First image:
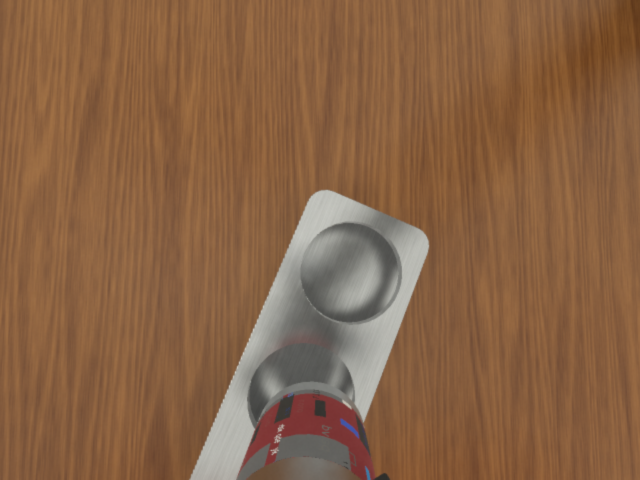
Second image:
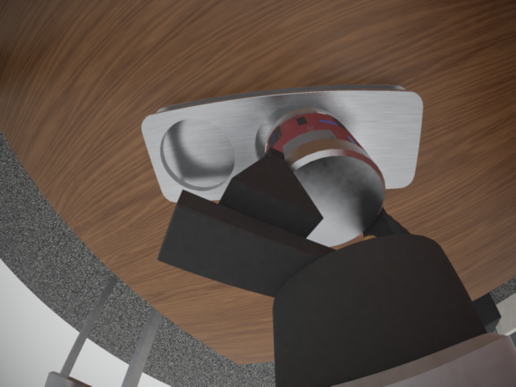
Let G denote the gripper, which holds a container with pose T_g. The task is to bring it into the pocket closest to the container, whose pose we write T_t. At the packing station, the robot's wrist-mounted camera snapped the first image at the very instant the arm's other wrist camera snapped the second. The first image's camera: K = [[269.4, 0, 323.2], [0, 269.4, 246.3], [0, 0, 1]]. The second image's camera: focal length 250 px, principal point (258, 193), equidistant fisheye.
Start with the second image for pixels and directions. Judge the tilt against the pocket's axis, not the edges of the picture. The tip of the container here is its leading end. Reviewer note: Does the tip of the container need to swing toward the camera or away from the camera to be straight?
The tip needs to swing 4° away from the camera.
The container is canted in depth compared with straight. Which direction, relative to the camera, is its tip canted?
Toward the camera
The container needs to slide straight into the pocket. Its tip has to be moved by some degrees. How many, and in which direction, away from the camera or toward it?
4 degrees, away from the camera.
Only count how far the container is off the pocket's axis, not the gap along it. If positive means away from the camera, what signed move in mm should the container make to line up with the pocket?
+6.8 mm
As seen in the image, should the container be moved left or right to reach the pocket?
Left
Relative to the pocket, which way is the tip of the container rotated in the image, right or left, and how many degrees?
Left, 5 degrees
